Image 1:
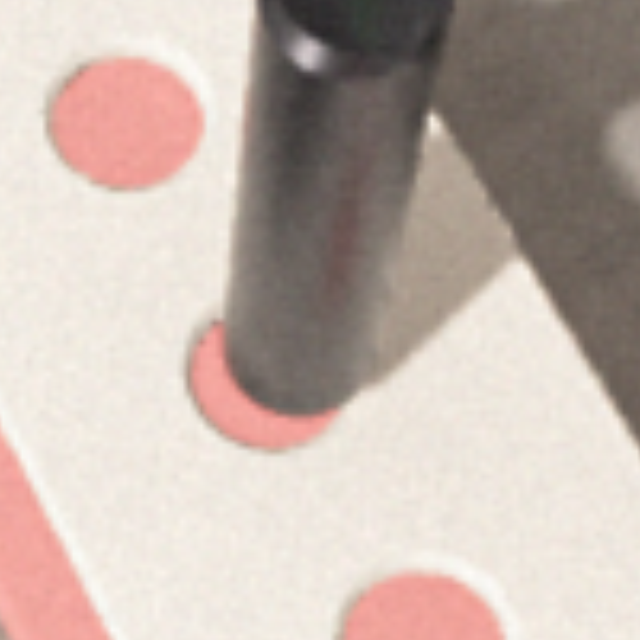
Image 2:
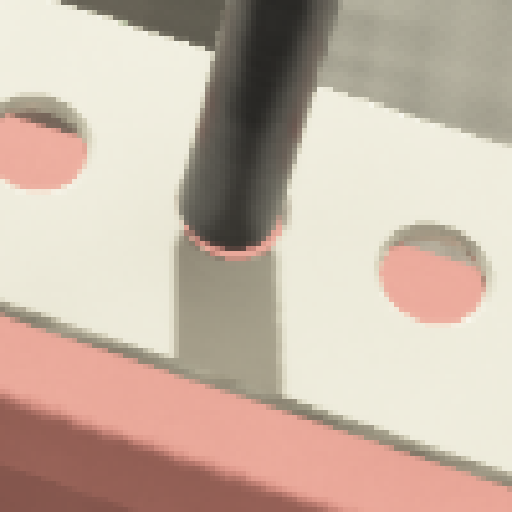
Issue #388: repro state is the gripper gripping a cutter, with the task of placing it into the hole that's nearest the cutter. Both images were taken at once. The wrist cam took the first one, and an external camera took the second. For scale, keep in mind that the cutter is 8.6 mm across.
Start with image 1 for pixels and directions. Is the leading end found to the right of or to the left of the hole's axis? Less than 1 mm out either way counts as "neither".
Right

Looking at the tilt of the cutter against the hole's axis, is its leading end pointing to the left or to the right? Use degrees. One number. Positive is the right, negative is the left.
0

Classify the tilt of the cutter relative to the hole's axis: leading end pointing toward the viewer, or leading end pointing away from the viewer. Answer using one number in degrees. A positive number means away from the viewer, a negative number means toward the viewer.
-1
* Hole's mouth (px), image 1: [272, 367]
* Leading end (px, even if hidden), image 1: [298, 350]
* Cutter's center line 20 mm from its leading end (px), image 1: [321, 203]
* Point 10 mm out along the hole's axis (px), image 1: [281, 301]
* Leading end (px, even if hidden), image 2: [228, 210]
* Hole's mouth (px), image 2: [233, 209]
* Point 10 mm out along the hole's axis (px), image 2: [248, 149]
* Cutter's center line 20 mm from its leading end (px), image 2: [259, 90]
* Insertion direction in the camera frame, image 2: [0.01, 0.60, 0.80]
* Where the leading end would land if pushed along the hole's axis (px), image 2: [225, 220]
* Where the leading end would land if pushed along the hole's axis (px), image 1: [296, 361]

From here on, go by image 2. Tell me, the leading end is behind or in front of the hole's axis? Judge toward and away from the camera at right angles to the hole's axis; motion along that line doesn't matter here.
In front

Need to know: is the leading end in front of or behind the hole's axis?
In front
